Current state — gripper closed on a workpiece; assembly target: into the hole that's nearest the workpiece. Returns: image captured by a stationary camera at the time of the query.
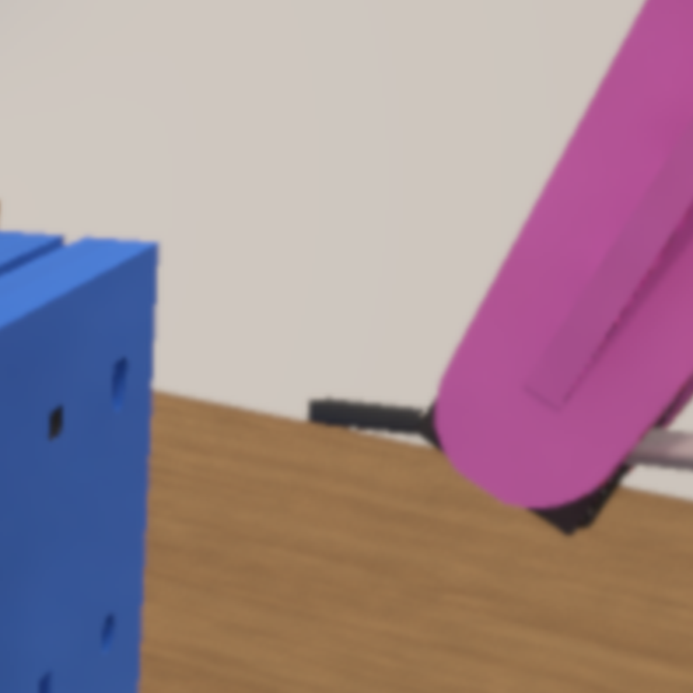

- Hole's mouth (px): x=55, y=423
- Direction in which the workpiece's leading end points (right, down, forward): [-0.91, -0.08, 0.40]
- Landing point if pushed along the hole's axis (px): x=55, y=386
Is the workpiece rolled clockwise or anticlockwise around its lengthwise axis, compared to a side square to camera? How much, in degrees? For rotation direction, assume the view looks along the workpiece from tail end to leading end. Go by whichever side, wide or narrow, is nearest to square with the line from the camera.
Can't tell exactly from this view: probably between 18° clockwise and 10° anticlockwise. I'd look again from closer, or from another side.
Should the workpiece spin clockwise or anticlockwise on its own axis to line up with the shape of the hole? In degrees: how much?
Can't tell exactly from this view: probably between 11° clockwise and 17° anticlockwise. I'd look again from closer, or from another side.
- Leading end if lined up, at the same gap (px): x=312, y=447
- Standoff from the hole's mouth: 20.4 mm
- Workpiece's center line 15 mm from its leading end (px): x=510, y=431
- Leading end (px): x=312, y=410
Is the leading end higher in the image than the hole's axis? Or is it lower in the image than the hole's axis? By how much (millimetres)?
Higher, 2.9 mm
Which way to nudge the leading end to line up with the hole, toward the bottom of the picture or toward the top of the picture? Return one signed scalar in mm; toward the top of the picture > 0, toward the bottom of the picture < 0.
-2.9
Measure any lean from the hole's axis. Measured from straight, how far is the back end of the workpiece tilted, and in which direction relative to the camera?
4°, toward the camera
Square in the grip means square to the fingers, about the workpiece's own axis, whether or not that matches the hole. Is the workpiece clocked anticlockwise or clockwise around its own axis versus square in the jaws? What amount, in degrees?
Unclear from this view: probably between 6° clockwise and 22° anticlockwise. A closer look or another angle would help.
